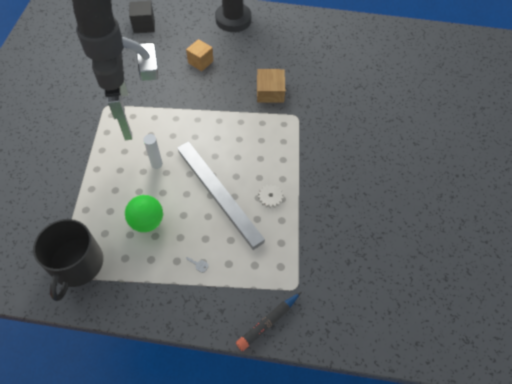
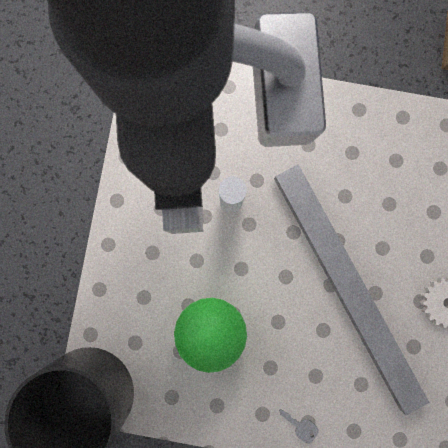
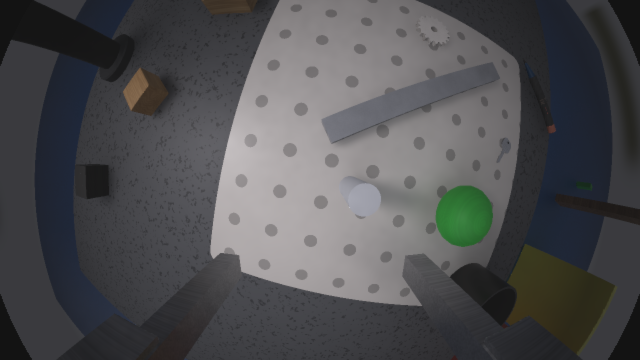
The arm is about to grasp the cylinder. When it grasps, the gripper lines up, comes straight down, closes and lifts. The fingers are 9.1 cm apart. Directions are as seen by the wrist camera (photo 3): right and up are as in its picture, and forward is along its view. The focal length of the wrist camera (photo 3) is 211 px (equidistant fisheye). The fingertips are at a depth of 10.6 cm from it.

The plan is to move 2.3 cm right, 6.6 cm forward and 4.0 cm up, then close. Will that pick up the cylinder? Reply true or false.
true
